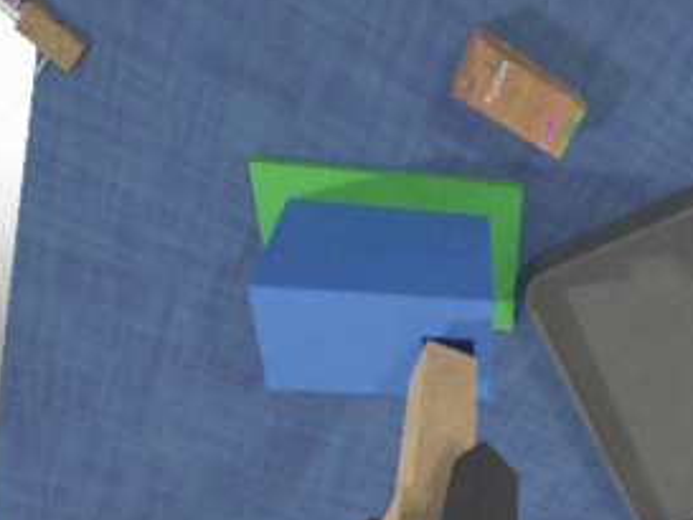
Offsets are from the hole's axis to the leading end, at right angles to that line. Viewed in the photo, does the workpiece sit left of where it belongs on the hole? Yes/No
Yes

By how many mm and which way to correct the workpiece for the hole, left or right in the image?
1 mm right

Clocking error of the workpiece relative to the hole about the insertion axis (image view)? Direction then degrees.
CW 21 deg

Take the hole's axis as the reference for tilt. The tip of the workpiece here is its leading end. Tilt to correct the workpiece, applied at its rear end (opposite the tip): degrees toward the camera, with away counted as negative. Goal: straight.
5°

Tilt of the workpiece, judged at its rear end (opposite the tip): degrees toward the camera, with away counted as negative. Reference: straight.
-5°

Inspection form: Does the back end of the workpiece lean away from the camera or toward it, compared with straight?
The back end leans 5° away from the camera.

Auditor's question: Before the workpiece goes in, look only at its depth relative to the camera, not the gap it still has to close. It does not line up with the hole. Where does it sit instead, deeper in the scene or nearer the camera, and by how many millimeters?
Nearer the camera, 1 mm

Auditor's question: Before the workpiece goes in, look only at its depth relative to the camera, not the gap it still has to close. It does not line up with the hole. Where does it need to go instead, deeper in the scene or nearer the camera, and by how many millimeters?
Deeper in the scene, 1 mm
